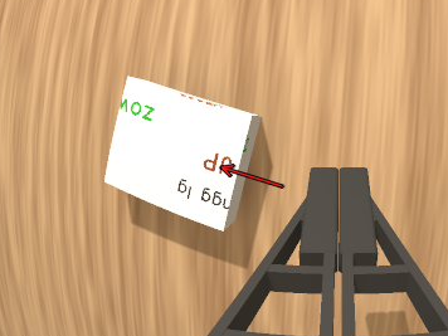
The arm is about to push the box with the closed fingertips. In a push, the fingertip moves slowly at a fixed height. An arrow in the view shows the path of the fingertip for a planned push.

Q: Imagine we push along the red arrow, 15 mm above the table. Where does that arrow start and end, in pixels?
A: From (282, 186) to (222, 167)

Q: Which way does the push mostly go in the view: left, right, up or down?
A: left

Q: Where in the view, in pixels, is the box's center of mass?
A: (179, 150)

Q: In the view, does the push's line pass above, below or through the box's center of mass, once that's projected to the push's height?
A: Through it

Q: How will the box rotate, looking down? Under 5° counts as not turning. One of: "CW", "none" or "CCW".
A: none
